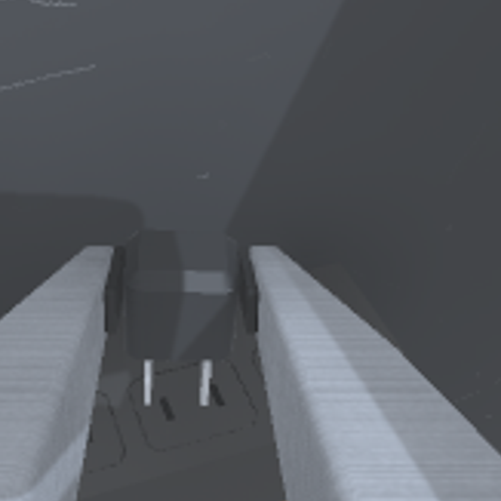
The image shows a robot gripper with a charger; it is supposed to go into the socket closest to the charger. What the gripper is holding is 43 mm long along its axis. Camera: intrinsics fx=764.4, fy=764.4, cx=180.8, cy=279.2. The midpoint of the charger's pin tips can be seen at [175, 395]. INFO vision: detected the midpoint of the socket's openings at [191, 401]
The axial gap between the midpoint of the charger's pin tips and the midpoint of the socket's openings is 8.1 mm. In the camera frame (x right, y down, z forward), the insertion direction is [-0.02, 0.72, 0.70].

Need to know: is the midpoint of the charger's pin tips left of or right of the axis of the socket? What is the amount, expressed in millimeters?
Left, 3.8 mm

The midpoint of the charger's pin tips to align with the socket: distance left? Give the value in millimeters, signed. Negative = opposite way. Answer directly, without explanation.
-3.8

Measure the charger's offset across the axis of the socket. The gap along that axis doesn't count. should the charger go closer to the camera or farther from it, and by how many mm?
farther from the camera, 4.4 mm

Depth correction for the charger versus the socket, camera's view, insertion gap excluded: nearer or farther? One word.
farther

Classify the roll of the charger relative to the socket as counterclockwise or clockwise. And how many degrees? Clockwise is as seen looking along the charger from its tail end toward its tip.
Clockwise, 19°

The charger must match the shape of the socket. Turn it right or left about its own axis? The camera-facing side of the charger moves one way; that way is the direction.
Right

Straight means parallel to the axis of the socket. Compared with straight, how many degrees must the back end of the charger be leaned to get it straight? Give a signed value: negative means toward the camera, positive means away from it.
-3°
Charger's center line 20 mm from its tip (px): [178, 333]
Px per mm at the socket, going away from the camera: 3.4
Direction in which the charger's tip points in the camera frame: [-0.04, 0.75, 0.66]
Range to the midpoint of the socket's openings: 18.5 cm
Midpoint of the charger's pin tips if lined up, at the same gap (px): [192, 380]
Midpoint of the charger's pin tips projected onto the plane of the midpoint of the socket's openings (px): [175, 416]
